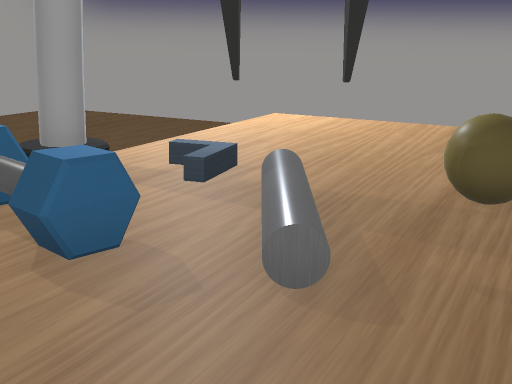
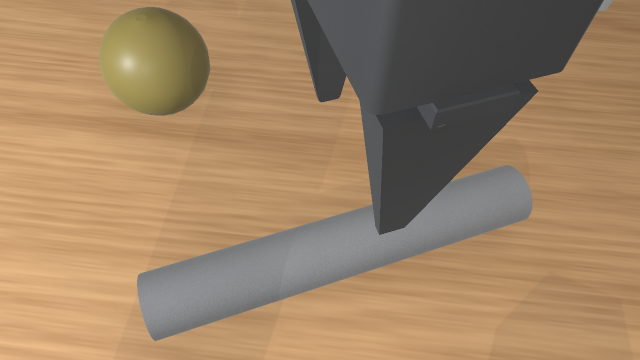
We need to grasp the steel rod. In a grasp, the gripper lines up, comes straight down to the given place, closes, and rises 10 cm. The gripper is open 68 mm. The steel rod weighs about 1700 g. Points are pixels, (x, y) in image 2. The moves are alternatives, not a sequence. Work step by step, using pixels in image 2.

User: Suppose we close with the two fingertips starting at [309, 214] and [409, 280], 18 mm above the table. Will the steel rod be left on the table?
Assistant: Way in: clear.
The fingers overlap it by 18 mm from their tips.
They meet a corner or a slope.
That's too steep for friction to hold.
Answer: Yes

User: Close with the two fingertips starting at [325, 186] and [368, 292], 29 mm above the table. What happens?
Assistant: Way in: clear.
The fingers overlap it by 6 mm from their tips.
They meet a corner or a slope.
That's too steep for friction to hold.
Answer: It slips out of the fingers as they lift.
